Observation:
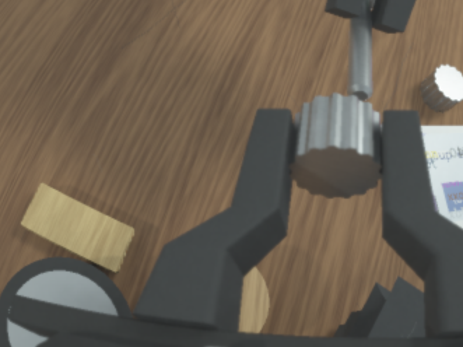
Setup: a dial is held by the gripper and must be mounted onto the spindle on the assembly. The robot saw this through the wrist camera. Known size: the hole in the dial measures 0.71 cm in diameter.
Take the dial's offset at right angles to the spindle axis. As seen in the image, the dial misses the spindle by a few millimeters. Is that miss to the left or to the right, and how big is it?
To the left, 5 mm
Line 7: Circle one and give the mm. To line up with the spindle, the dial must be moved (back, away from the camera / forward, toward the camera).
Back, away from the camera, 7 mm
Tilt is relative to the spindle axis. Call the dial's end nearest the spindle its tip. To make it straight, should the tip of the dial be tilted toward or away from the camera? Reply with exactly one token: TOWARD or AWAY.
TOWARD
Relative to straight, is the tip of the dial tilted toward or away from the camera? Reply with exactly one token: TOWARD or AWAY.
AWAY
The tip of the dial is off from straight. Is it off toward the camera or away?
away
